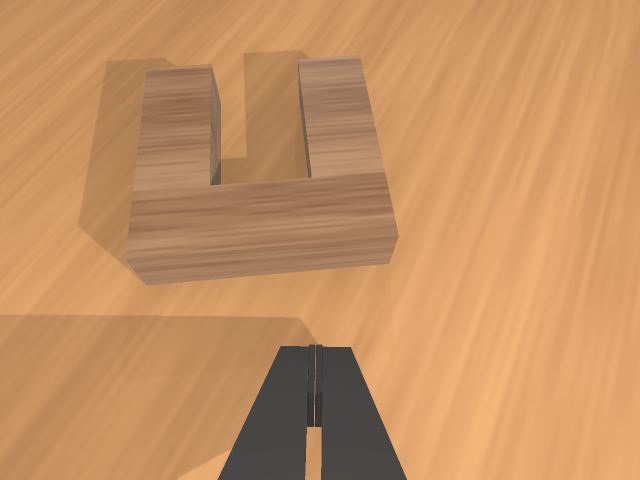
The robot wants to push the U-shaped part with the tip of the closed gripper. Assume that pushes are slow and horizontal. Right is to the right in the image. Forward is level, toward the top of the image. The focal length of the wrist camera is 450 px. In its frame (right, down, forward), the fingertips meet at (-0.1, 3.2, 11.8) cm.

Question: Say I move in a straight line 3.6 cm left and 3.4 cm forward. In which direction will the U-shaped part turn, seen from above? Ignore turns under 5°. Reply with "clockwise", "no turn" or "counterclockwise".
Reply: clockwise
